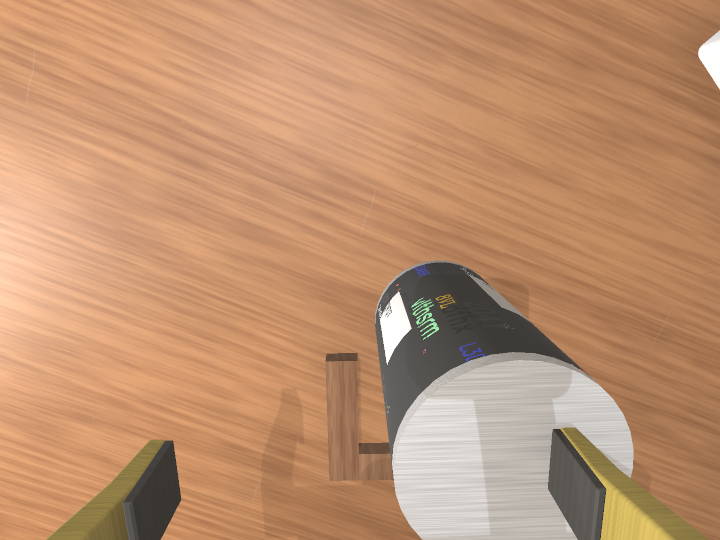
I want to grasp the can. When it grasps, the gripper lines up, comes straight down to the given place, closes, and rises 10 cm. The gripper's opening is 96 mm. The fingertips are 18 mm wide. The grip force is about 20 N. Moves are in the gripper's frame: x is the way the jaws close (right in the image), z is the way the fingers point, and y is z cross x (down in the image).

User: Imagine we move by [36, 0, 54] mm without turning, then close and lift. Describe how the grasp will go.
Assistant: It's held firmly, and lifts cleanly.

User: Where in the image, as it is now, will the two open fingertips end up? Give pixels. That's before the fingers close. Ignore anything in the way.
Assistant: [330, 370] and [585, 363]

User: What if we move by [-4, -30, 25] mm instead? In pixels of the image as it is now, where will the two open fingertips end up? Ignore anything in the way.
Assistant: [185, 324] and [507, 315]

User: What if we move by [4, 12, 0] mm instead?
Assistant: [197, 509] and [560, 498]

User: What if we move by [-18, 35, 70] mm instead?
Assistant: [207, 435] and [432, 428]
